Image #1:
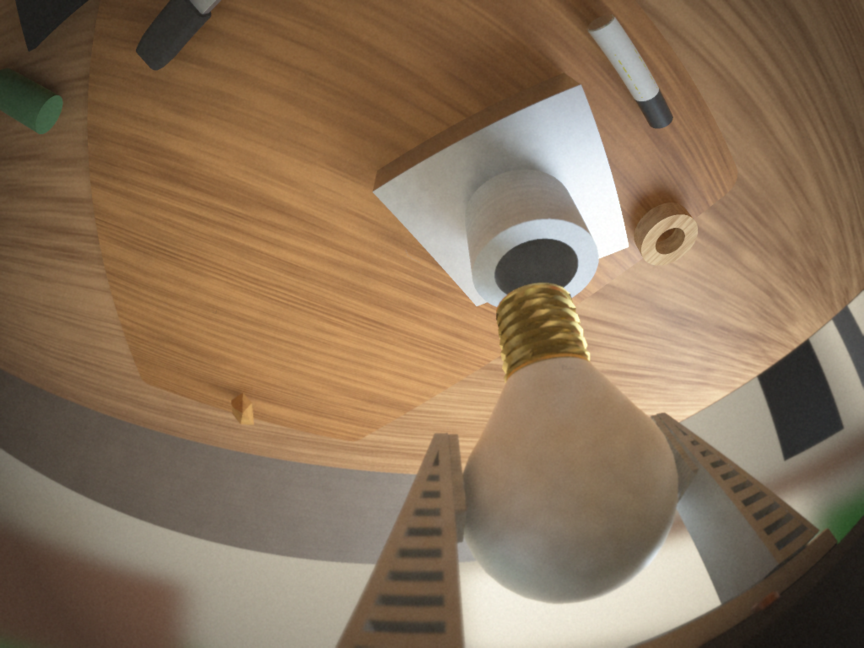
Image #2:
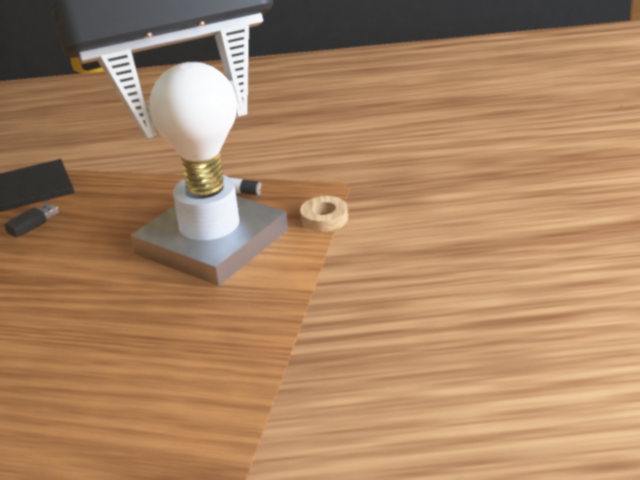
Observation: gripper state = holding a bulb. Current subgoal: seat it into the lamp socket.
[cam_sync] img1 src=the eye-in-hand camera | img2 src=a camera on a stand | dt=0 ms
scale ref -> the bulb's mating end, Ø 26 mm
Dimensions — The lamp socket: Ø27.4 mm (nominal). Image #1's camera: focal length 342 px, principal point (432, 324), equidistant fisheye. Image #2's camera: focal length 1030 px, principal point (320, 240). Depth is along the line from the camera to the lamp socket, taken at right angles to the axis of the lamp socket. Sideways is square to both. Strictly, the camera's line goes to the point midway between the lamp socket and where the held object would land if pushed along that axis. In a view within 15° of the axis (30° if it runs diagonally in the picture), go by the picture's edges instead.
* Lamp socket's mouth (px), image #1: (537, 271)
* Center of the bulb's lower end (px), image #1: (533, 307)
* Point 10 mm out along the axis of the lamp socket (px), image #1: (544, 295)
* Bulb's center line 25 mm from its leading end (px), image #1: (549, 377)
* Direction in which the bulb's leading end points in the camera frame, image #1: [-0.02, -0.81, 0.58]
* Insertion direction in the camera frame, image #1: [-0.02, -0.81, 0.58]
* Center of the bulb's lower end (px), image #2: (205, 185)
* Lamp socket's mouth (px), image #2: (203, 188)
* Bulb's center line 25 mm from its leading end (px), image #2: (200, 152)
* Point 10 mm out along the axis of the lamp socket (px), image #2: (201, 175)
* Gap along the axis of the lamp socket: 7.2 mm
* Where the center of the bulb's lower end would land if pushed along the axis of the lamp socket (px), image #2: (206, 194)
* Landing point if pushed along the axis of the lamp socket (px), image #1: (529, 290)
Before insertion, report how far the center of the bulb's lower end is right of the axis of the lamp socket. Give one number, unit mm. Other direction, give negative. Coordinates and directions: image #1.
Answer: -4.1
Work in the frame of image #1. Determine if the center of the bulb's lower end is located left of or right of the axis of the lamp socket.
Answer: Left
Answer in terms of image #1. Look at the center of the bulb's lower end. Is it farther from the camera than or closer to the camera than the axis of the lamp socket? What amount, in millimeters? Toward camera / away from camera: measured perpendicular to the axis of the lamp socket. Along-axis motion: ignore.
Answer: 8.1 mm farther
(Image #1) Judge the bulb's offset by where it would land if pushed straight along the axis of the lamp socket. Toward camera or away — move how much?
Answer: 8.1 mm toward the camera.
